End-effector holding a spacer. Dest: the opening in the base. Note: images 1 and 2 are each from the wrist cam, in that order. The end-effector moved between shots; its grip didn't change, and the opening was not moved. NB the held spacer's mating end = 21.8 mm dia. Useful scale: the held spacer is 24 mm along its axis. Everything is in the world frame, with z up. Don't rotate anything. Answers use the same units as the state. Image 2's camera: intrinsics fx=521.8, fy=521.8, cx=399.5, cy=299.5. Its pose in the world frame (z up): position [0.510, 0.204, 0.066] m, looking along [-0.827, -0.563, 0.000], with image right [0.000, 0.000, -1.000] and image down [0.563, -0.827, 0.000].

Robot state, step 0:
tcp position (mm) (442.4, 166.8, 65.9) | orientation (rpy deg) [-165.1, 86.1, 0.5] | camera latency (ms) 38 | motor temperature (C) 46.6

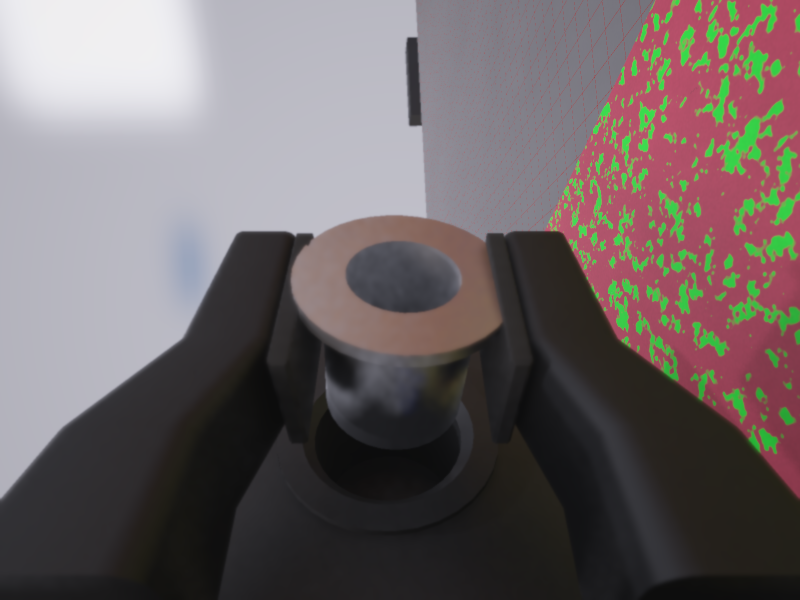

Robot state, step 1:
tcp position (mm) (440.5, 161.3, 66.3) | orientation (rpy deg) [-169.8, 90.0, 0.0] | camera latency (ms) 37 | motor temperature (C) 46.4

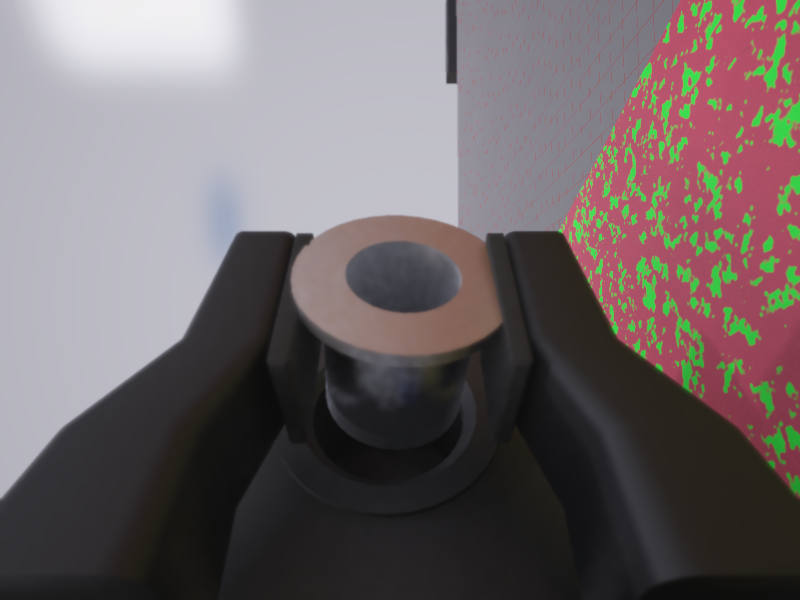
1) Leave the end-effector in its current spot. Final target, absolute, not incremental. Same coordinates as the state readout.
(440.5, 161.3, 66.3)
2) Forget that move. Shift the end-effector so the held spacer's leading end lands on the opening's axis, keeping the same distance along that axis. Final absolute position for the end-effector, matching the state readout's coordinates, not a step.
(440.1, 161.3, 67.3)
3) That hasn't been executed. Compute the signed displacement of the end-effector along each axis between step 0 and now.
(-1.9, -5.5, 0.4)
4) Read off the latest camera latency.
37 ms
